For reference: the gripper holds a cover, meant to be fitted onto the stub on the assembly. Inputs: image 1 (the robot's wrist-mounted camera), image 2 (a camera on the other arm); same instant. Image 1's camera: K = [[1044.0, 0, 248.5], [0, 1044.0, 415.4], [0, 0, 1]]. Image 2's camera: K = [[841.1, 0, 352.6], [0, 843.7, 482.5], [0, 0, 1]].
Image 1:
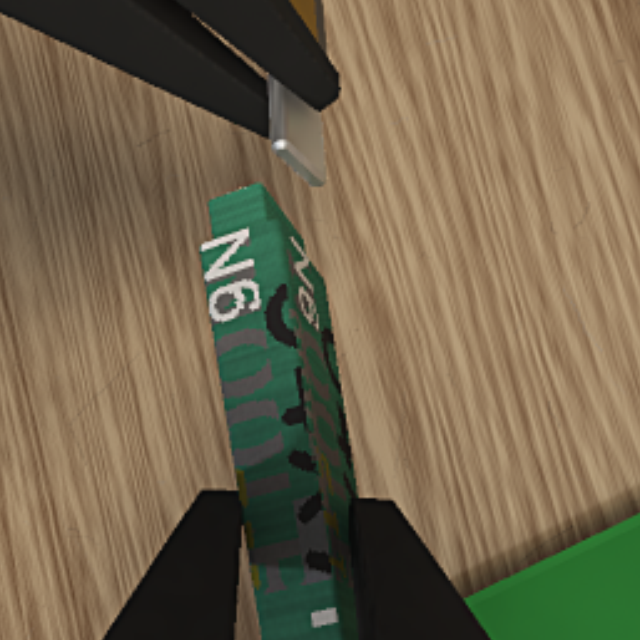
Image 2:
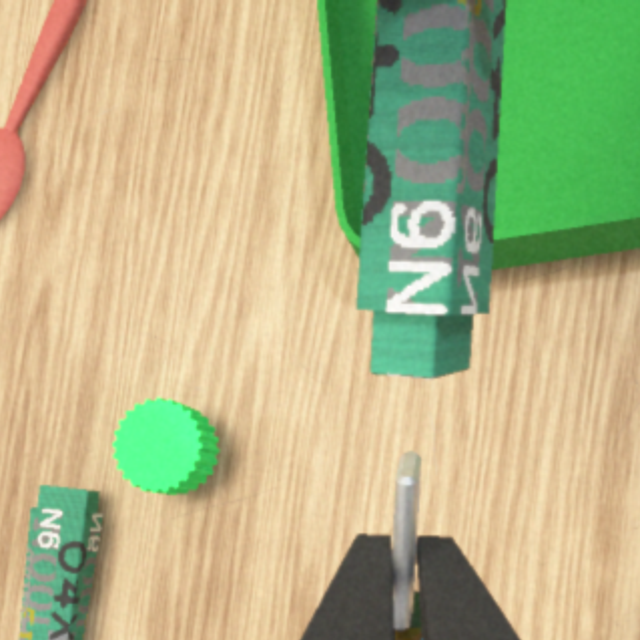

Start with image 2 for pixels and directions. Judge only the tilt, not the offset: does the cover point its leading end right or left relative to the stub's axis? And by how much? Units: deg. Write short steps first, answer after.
Leading end at [422, 371]
30 mm back along its center line: [437, 138]
If it were straight, that would be at [435, 135]
The difference has a component of 1.5 px right
At about 7.92 px/mm, that's 1.5 / 7.92 = 0.2 mm
Its back end leans asin(0.2 / 30) = 0° that way
So: 0°

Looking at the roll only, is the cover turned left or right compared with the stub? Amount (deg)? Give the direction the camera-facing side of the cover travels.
15° left

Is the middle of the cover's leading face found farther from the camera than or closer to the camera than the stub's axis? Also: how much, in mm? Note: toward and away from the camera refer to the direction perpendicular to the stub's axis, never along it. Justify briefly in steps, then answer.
Image 2: leading end at [422, 371], stub at [409, 463]
Image 1: leading end at [257, 220], stub at [299, 168]
Let g be the gap along the axis, d the offset away from image 2's camera, and s the offset to the right in image 2
s ≈ 1.3 mm
In image 2 it looks 12.6 mm out along the axis: 0.94 g + 0.35 d = 12.6
In image 1 it looks -7.1 mm across the axis (right is positive): 0.59 d - 0.81 s = -7.1
Solving: g = 17.2 mm, d = -10.2 mm
So: 10.2 mm closer

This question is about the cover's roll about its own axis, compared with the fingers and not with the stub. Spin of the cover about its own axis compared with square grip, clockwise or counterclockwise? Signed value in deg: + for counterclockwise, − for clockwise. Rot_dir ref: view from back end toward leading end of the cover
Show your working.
Across its leading end, its midline runs from [392, 369] to [453, 374]
Square in the fingers, that would run from [399, 368] to [447, 375]
So it's rolled about 24° counterclockwise
So: 24

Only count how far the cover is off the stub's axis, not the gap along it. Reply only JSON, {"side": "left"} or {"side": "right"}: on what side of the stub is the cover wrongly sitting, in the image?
{"side": "right"}

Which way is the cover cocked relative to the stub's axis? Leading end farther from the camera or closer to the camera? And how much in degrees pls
9° closer

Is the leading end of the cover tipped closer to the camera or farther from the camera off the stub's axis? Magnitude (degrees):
9° closer

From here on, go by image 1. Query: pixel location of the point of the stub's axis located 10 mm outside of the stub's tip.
[303, 213]

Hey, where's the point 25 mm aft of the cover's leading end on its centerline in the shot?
[280, 365]

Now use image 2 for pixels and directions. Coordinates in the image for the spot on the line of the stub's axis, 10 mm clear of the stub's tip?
[412, 401]

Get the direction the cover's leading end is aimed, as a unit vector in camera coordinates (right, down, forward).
[-0.04, 0.97, 0.22]

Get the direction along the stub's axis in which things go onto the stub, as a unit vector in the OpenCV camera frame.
[-0.02, 0.93, 0.37]

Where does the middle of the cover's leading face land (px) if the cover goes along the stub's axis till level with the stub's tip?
[416, 489]

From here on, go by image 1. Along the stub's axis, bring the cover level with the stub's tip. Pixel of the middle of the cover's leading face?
[253, 138]
